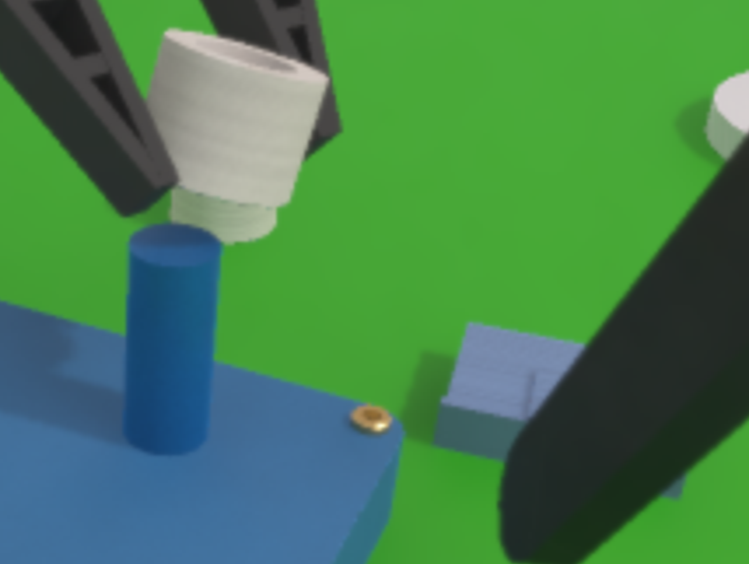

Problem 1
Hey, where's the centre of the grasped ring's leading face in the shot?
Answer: (209, 178)

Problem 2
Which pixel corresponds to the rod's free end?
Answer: (175, 244)

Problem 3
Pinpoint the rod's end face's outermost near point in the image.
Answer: (173, 266)

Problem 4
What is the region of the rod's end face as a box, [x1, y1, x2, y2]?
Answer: [128, 223, 221, 266]

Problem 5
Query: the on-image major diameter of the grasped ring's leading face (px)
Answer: 164 px

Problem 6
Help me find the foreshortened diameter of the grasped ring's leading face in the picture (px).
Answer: 35 px

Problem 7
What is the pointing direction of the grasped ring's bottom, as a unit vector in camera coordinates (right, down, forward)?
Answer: [-0.26, 0.90, 0.35]

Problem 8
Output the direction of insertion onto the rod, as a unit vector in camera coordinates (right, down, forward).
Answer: [-0.02, 0.84, 0.54]

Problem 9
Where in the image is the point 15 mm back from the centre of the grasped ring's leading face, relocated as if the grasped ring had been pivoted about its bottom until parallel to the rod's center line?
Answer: (215, 78)

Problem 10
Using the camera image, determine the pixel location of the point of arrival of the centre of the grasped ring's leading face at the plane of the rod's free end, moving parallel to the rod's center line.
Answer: (206, 222)

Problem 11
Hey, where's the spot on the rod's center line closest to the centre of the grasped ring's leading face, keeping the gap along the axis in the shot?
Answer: (177, 199)

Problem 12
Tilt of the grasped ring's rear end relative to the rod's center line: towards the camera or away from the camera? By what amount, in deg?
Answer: away, 12 degrees

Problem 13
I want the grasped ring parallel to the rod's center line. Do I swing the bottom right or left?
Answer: right

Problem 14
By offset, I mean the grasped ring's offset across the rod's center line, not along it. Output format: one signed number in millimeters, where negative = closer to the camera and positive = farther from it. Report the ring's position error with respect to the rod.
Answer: 7.4

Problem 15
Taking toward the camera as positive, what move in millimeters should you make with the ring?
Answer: 7.4 mm
